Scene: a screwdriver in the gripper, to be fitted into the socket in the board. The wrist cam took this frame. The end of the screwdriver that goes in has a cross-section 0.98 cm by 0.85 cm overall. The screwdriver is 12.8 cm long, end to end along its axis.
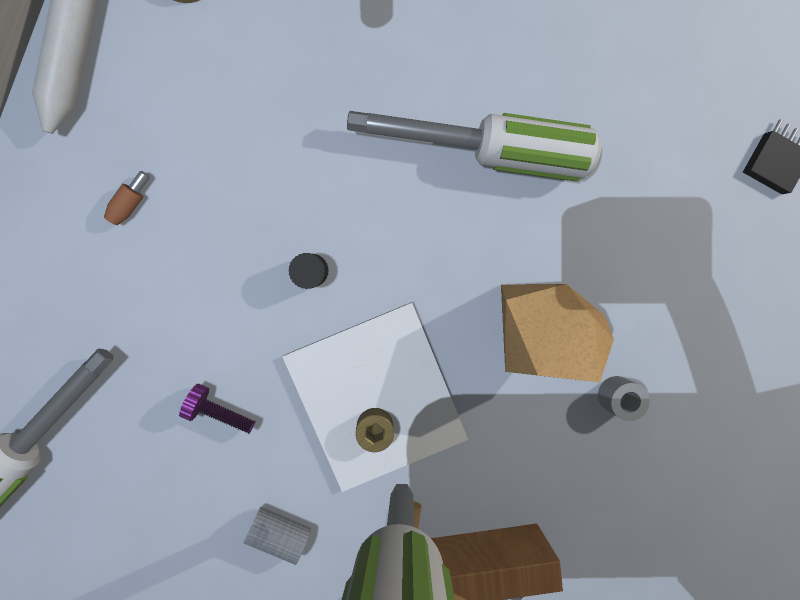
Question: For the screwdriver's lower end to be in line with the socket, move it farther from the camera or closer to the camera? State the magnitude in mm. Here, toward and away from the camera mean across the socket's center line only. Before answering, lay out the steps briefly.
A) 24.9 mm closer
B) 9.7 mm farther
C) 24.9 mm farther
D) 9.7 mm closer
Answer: Tip at (401, 493), socket at (374, 433)
Gap along the axis ≈ 47.4 mm
Pushed straight in, it lands at (397, 450)
Its miss has a component of 17.8 px farther from the camera
Scale that way ≈ 1.83 px/mm
Offset = 17.8 / 1.83 = 9.7 mm
Answer: D

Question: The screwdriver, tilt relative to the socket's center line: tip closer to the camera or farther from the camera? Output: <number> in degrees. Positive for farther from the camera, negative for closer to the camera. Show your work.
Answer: Tip at (401, 493)
50 mm back along its center line: (400, 540)
If it were straight, that would be at (409, 568)
The difference has a component of 26.6 px closer to the camera
At about 2.91 px/mm, that's 26.6 / 2.91 = 9.1 mm
Its tail end leans asin(9.1 / 50) = 10° that way, so its tip points farther from the camera
Answer: 10

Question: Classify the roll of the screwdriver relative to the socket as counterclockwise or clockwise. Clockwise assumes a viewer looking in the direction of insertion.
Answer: Clockwise
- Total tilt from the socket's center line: 11°
